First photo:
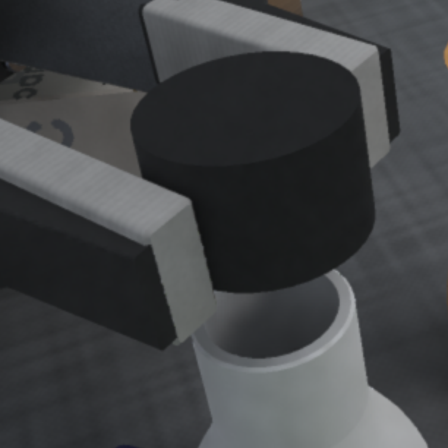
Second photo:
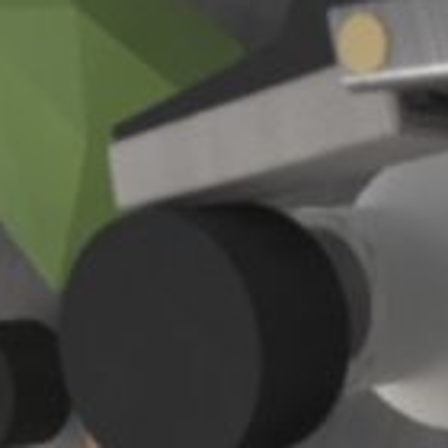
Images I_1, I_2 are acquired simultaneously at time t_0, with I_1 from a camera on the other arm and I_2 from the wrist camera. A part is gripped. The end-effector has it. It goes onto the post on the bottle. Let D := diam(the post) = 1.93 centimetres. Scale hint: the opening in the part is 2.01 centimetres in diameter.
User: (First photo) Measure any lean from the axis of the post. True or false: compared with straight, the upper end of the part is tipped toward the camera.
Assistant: False
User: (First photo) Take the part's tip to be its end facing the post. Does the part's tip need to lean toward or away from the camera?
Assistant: It needs to lean away from the camera.
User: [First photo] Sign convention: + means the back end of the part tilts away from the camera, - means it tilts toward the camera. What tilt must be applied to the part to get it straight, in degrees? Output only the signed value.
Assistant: -3
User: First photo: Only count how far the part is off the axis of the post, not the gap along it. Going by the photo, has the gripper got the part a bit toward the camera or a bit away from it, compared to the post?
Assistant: A bit away from the camera, 1 mm.
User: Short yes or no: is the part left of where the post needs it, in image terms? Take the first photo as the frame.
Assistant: No
